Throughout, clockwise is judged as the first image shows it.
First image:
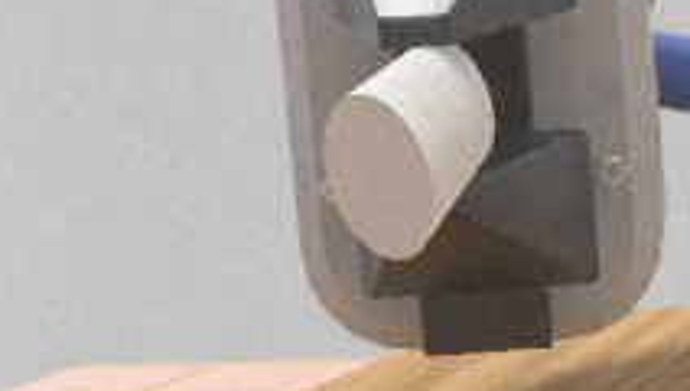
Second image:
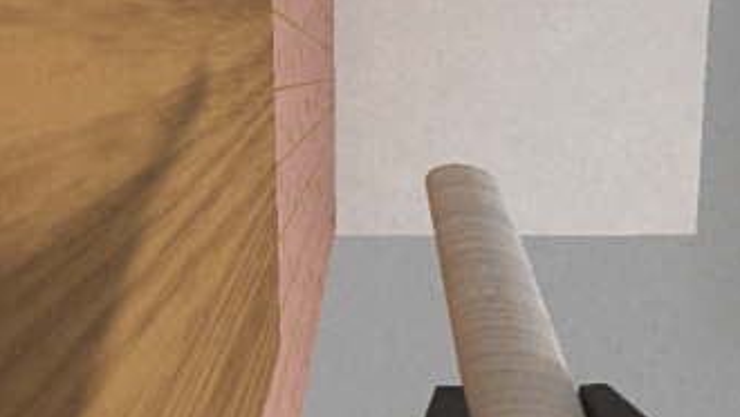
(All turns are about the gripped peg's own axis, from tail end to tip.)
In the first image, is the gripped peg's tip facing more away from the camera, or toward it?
toward

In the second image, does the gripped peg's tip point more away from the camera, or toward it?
away

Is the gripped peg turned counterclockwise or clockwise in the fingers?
counterclockwise
